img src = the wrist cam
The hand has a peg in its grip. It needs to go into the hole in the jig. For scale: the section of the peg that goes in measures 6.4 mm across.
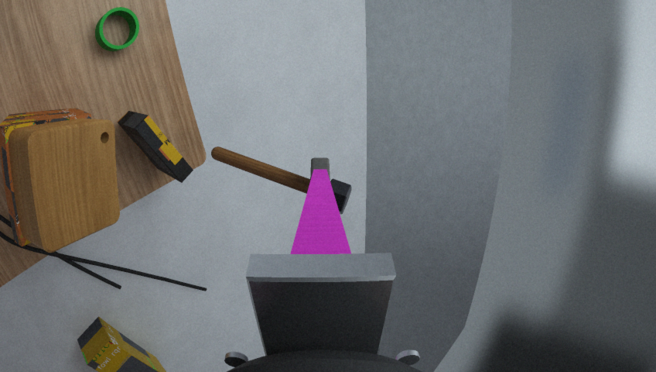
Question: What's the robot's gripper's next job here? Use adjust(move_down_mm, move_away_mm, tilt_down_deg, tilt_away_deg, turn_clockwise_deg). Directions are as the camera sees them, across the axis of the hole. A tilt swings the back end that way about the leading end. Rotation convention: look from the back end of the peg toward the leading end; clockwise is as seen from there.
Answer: adjust(0.0, 0.0, -11, -4, 0)
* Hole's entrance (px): (104, 137)
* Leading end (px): (212, 151)
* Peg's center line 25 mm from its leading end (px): (258, 168)
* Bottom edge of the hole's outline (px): (104, 143)
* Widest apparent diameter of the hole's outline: 11 px
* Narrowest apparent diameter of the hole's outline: 8 px
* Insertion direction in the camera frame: [-0.96, -0.15, 0.23]
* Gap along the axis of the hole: 80.8 mm
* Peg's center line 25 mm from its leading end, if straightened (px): (259, 157)
